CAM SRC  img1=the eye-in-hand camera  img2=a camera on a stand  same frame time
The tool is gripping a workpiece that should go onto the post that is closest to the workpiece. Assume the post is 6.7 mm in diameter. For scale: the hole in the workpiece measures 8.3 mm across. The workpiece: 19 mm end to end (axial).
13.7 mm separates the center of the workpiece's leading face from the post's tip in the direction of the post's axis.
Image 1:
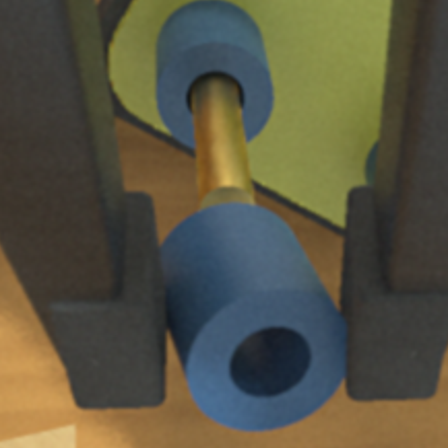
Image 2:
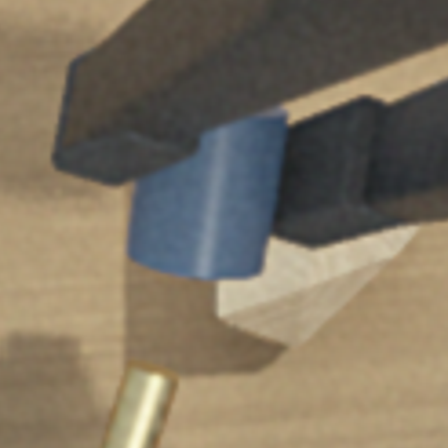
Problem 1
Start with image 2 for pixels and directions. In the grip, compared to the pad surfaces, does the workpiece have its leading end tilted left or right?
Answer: Right

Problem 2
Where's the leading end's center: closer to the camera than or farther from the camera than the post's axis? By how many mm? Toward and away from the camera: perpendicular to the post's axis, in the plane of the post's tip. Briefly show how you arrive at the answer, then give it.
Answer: Image 2: leading end at (194, 262), post at (153, 369)
Image 1: leading end at (226, 269), post at (227, 211)
Let g be the gap along the axis, d the offset away from image 2's camera, and s the offset to the right in image 2
s ≈ 0.8 mm
In image 2 it looks 13.5 mm out along the axis: 0.98 g + 0.21 d = 13.5
In image 1 it looks 6.4 mm out along the axis: 0.47 g + 0.77 d - 0.43 s = 6.4
Solving: g = 13.7 mm, d = 0.4 mm
Answer: 0.4 mm farther

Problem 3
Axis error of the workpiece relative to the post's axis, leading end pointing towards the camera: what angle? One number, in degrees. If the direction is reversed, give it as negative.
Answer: -5

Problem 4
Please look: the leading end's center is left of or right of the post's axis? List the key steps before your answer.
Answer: Leading end at (194, 262), post at (153, 369)
Gap along the axis ≈ 13.7 mm
Pushed straight on, it lands at (160, 370)
Its miss has a component of 6.3 px right
Scale that way ≈ 8.34 px/mm
Offset = 6.3 / 8.34 = 0.8 mm
Answer: Right

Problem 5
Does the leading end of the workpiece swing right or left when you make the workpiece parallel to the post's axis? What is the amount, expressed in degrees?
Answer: 9 degrees left

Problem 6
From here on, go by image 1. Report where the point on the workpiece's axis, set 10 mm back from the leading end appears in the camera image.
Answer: (248, 316)

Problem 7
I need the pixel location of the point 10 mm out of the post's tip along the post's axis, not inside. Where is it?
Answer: (232, 252)

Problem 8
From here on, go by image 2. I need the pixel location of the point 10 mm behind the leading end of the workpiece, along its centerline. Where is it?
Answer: (206, 178)

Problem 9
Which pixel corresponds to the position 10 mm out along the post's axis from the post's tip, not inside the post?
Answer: (178, 290)

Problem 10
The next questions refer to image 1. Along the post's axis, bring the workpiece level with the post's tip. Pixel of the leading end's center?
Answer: (220, 211)
